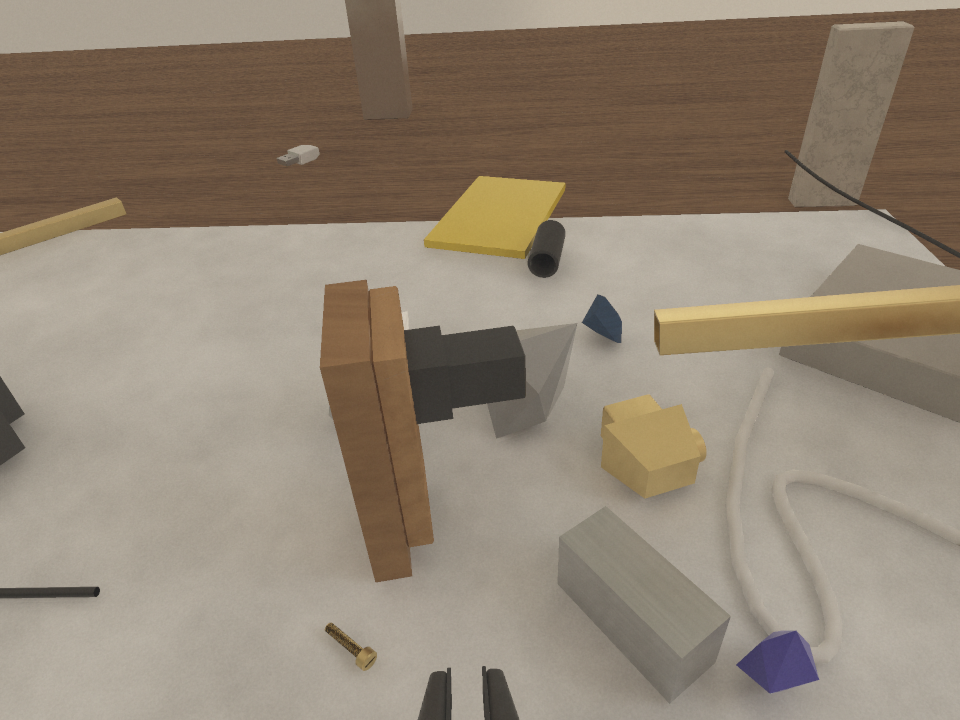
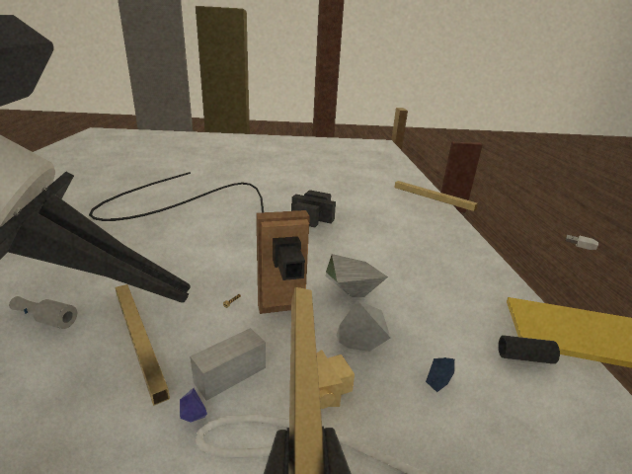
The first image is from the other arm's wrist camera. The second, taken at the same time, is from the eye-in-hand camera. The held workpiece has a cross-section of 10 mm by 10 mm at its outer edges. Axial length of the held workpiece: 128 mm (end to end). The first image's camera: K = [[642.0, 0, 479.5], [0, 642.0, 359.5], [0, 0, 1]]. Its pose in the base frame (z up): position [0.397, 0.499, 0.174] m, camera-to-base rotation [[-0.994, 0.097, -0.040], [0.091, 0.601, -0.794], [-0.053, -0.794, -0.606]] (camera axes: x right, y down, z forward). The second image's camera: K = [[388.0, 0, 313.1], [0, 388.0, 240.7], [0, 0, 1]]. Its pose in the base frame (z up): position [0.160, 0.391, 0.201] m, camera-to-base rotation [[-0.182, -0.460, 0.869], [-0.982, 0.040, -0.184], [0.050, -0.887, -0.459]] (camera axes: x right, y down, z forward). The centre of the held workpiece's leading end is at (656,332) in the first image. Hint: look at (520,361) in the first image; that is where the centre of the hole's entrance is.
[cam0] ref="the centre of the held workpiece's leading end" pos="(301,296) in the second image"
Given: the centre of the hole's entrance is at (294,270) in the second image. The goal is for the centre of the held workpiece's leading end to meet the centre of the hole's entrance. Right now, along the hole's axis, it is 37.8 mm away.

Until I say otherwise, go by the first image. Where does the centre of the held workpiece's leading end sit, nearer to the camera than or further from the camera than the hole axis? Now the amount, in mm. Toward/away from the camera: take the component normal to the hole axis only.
6.7 mm nearer
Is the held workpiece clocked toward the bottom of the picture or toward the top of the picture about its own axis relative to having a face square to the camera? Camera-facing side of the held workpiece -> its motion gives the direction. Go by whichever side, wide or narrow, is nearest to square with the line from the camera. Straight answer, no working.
down
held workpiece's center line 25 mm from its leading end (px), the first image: (751,325)
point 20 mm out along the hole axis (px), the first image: (589,351)
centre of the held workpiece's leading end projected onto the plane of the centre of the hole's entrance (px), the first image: (522,351)
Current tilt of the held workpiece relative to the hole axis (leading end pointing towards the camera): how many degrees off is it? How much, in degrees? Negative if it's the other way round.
-12.5
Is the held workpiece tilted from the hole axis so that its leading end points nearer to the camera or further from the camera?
further
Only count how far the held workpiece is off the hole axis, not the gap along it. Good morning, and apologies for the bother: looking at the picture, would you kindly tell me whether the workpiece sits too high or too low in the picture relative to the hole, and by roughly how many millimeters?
Too high, by 2.7 mm
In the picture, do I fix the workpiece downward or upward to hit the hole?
Fix it downward in the picture.
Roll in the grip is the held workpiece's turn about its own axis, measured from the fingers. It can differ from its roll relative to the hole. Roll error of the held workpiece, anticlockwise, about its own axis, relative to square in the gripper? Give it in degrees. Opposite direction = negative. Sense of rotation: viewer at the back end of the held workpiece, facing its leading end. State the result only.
-14.5
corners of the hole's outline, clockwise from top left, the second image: (286,264), (302,262), (301,276), (285,278)
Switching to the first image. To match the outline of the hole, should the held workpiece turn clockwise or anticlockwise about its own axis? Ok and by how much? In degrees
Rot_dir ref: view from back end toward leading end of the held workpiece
11.6° anticlockwise
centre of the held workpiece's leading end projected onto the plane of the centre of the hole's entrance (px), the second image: (288,262)
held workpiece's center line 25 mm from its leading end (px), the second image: (302,321)
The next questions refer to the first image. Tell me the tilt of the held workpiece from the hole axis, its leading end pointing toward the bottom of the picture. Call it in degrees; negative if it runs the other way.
-3.8
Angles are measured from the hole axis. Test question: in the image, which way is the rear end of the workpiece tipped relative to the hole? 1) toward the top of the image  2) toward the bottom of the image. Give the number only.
2
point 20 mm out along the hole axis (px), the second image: (300,287)
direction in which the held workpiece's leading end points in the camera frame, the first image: [-0.99, 0.07, 0.12]
